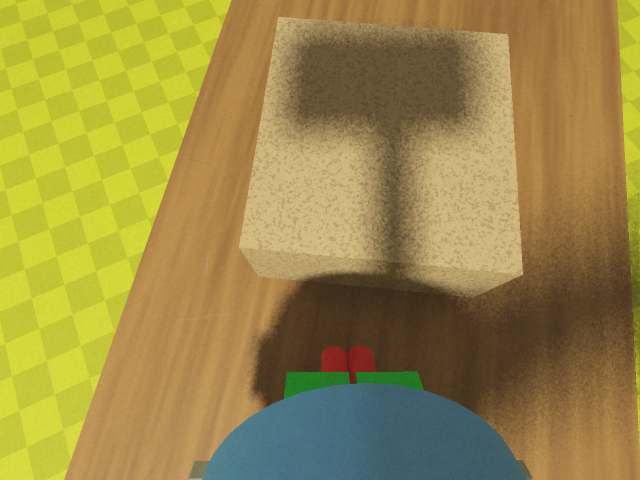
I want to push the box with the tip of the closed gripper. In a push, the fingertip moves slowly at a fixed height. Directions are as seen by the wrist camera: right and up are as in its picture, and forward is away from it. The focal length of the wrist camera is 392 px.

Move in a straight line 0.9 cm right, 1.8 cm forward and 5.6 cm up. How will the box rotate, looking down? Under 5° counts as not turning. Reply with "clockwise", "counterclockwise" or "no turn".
no turn
